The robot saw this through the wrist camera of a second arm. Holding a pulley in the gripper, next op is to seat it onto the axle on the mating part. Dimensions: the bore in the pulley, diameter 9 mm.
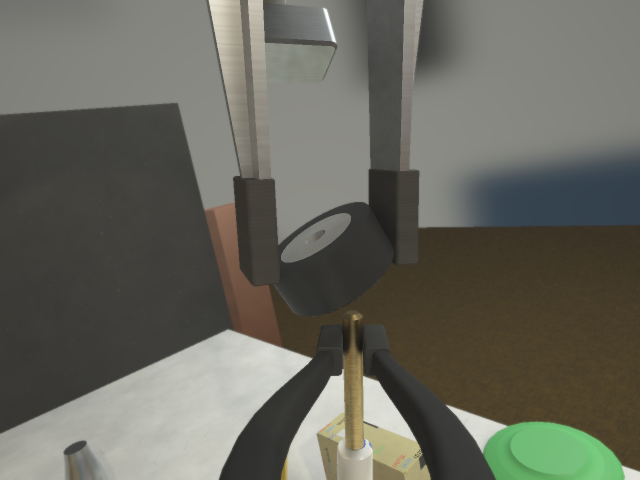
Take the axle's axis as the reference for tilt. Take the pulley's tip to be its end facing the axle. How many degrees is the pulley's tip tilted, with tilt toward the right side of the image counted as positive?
28.6°

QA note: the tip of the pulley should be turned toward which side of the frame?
Left

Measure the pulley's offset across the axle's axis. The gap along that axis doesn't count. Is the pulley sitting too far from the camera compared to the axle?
Yes

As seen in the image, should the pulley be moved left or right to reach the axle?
Right

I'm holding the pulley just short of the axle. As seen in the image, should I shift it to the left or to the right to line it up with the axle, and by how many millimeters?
To the right, 4.0 mm

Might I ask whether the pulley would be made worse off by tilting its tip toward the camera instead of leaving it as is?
No

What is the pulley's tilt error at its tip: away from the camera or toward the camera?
The tip is off by 10.9° away from the camera.

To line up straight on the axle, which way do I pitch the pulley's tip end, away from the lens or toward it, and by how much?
Toward the lens, 10.9°
